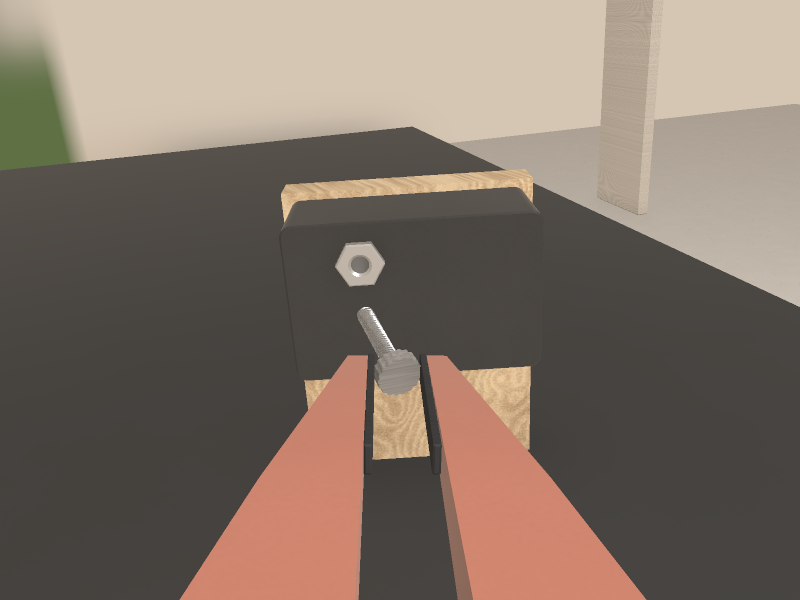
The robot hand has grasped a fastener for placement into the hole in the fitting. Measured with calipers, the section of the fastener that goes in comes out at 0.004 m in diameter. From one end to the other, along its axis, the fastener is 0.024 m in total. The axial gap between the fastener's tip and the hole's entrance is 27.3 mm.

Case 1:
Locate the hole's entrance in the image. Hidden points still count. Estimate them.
x=360, y=265
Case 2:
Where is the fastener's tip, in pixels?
x=364, y=313
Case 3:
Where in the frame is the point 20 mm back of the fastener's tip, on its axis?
x=393, y=365
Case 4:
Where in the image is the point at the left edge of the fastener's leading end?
x=356, y=314
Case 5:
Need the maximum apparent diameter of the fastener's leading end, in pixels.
17 px
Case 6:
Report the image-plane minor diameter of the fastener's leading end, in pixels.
13 px
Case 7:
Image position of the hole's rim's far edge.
x=359, y=274
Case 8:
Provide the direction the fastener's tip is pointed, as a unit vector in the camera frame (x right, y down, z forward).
[-0.34, -0.52, 0.78]
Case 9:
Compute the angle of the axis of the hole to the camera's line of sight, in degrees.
19.9 deg
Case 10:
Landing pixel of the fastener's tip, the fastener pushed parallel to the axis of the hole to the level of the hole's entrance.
x=367, y=272
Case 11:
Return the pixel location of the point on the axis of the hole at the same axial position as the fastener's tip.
x=356, y=306
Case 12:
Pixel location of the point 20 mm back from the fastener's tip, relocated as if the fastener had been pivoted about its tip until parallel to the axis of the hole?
x=362, y=352
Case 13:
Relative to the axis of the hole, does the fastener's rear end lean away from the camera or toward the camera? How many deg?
away, 9.3 deg
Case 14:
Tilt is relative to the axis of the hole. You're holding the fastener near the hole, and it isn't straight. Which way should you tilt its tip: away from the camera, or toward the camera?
away
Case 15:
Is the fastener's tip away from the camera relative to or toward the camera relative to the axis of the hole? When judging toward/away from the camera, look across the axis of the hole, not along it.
away
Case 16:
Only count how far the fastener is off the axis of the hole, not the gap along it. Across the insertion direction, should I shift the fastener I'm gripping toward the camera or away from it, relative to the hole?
I should shift it toward the camera.
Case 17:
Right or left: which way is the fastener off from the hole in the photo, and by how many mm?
Right, 2.0 mm
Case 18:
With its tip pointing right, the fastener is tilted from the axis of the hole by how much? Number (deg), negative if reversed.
-19.1
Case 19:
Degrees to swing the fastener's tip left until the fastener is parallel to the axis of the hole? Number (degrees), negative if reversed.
-19.1
